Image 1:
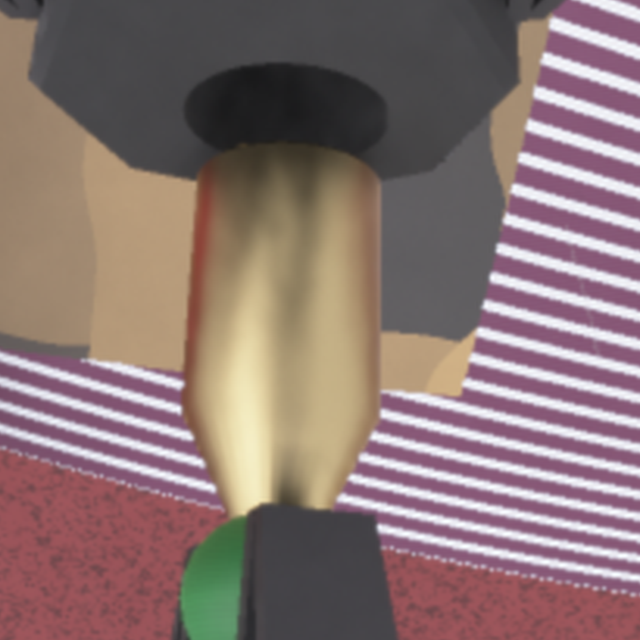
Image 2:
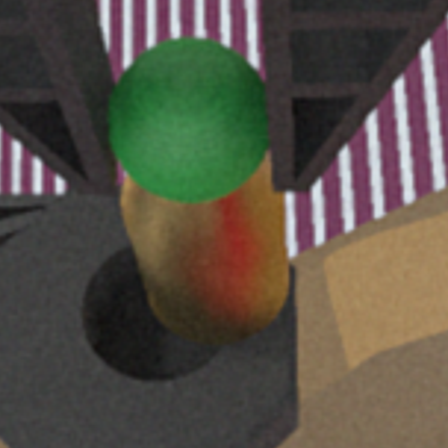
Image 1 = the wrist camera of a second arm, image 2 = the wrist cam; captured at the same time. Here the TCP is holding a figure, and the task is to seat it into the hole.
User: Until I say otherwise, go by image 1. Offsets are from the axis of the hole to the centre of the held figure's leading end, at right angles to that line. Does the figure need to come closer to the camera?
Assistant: Yes.
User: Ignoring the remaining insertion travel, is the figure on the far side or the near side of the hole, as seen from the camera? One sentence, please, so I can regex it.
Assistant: It is on the far side.
